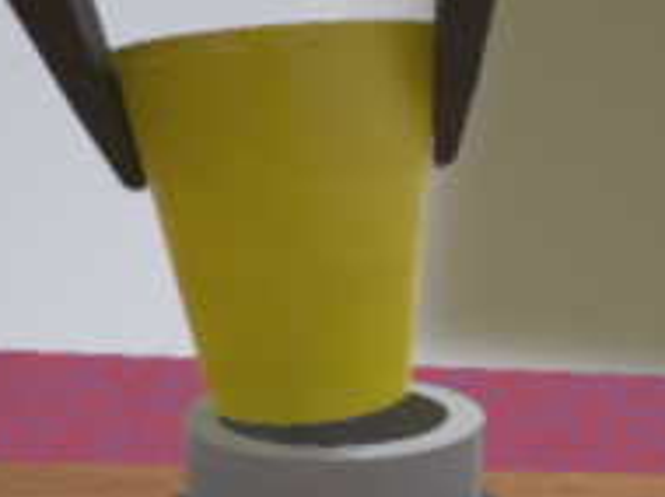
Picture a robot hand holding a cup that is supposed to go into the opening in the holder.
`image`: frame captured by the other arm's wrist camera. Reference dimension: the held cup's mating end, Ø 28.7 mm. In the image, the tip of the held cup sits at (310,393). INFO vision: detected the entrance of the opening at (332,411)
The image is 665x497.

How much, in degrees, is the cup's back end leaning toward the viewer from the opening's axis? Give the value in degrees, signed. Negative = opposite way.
1
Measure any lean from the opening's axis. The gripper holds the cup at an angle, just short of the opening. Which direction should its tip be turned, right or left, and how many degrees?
Left, 4 degrees
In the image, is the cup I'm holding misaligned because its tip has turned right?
Yes
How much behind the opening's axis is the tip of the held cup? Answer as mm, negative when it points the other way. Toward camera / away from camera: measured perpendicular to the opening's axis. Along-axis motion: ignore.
1.8
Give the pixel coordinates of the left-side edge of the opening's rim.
(216,412)
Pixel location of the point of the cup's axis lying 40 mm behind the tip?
(280,84)
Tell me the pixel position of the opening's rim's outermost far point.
(331,383)
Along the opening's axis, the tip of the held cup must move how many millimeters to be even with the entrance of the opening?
2.2 mm
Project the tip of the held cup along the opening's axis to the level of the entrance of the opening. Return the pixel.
(310,408)
